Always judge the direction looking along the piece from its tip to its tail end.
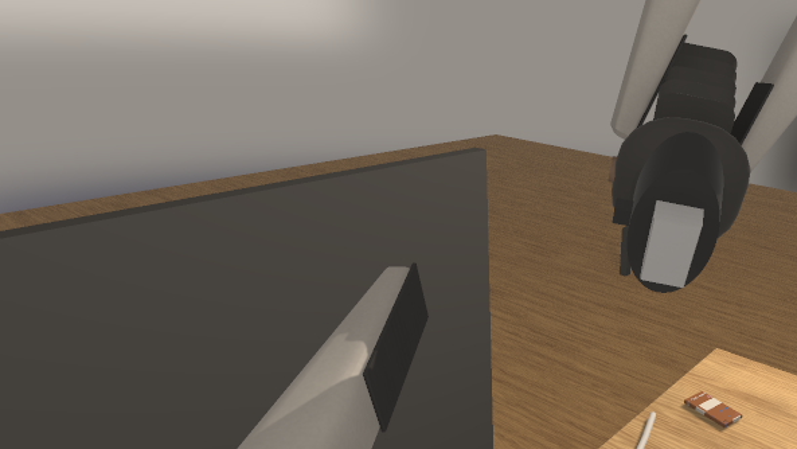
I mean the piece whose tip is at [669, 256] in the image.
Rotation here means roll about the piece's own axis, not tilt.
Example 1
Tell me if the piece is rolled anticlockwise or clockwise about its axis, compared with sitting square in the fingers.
Anticlockwise

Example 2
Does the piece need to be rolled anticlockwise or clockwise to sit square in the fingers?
Clockwise
